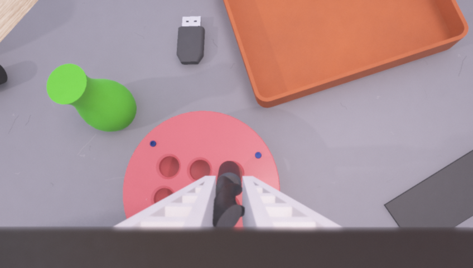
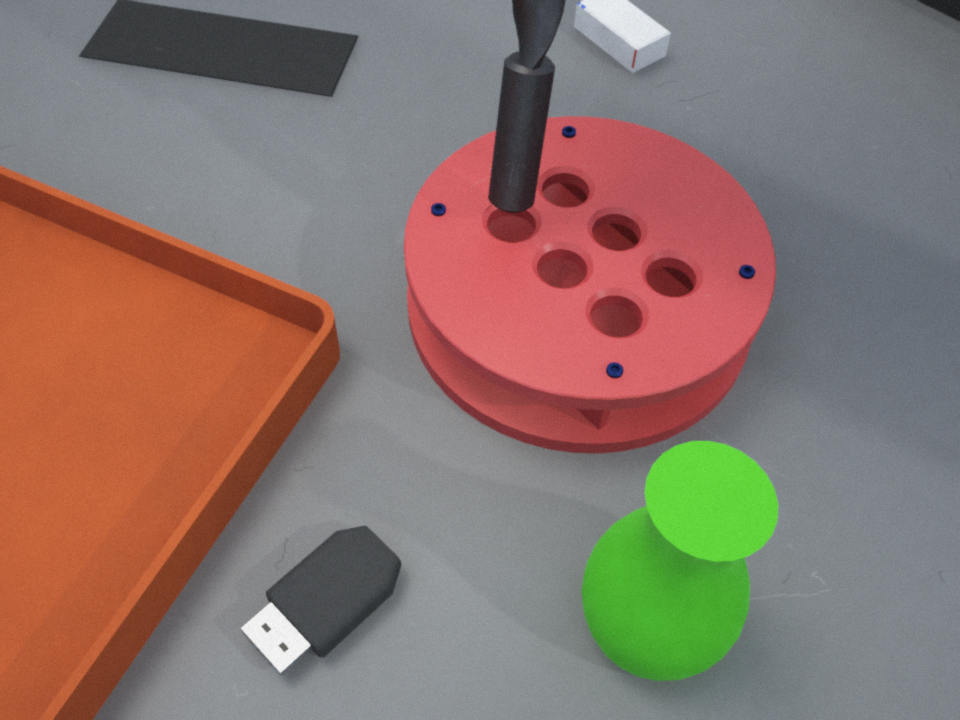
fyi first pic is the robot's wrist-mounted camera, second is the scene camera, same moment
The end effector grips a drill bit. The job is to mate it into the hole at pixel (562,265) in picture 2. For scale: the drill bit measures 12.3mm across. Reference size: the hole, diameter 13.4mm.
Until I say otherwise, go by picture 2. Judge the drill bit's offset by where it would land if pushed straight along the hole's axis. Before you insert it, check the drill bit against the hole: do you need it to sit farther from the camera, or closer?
Closer
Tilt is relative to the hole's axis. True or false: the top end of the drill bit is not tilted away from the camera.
False
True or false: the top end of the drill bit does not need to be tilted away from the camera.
True
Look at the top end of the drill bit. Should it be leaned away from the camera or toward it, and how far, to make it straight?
Toward the camera, 16 degrees
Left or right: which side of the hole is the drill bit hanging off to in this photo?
left
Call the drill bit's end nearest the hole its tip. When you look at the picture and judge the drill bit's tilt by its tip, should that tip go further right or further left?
The tip should go further right.
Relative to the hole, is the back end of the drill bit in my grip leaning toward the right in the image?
Yes
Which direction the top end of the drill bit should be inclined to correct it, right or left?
It should be inclined to the left.
